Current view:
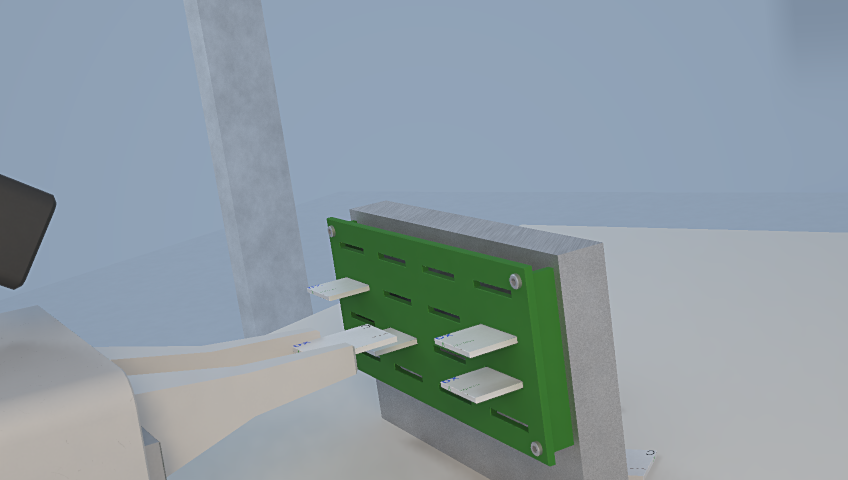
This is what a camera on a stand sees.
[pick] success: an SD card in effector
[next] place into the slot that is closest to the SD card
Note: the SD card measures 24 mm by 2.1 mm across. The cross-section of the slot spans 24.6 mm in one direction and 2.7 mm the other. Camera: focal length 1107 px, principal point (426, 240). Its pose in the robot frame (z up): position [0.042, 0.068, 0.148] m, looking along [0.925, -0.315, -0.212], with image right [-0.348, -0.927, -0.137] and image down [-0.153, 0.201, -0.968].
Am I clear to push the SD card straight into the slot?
Yes. It's lined up and straight, so guide it straight in.

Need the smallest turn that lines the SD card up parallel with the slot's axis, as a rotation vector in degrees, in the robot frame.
[0, 0, 0]

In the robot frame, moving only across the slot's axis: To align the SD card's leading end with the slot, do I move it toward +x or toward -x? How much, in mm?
0 mm

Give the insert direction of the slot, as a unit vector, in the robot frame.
[0.16, -0.99, 0.00]

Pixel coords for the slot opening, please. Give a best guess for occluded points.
(443, 314)

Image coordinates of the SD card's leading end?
(382, 332)

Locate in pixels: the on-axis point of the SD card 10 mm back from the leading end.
(358, 339)

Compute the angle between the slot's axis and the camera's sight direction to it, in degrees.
63

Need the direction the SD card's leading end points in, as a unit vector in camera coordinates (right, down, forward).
[0.86, -0.22, 0.46]

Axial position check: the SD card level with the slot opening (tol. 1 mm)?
No

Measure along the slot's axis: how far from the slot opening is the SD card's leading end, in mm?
27 mm

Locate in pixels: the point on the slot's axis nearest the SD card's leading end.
(382, 332)

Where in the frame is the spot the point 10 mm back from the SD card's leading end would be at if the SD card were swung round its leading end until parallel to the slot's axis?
(358, 339)

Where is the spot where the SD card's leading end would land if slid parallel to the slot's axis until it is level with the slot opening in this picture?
(443, 314)
